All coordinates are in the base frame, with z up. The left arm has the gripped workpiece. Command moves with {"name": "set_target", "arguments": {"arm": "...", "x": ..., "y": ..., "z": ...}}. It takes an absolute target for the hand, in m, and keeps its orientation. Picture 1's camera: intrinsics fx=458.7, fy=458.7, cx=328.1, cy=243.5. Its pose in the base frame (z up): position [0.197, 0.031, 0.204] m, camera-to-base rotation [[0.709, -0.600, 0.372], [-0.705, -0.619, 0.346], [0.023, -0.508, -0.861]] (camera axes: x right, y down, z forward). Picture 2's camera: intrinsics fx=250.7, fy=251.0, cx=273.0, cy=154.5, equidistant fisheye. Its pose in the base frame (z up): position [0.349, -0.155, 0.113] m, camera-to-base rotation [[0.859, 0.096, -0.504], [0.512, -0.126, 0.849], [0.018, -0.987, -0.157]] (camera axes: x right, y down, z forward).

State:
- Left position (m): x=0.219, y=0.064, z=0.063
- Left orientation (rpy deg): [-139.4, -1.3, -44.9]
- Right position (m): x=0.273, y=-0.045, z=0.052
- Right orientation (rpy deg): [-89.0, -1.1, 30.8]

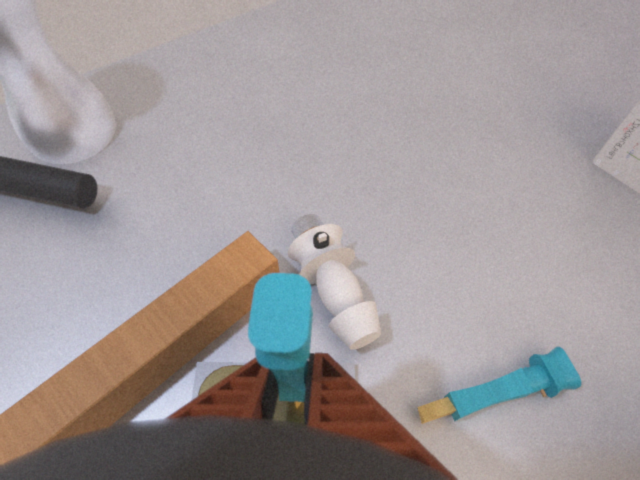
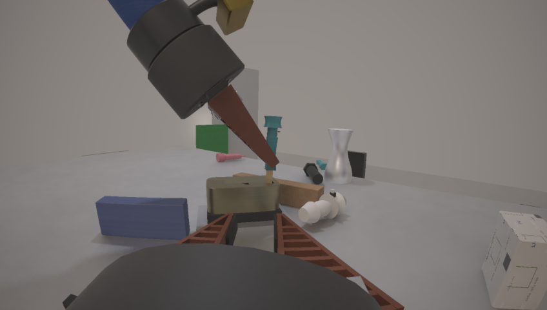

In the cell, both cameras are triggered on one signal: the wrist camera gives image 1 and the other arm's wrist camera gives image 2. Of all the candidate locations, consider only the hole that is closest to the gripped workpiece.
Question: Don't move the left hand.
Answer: {"name": "set_target", "arguments": {"arm": "left", "x": 0.219, "y": 0.064, "z": 0.063}}
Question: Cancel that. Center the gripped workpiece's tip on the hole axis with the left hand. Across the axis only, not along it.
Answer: {"name": "set_target", "arguments": {"arm": "left", "x": 0.220, "y": 0.067, "z": 0.063}}
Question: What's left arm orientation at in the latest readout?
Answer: [-139.4, -1.3, -44.9]
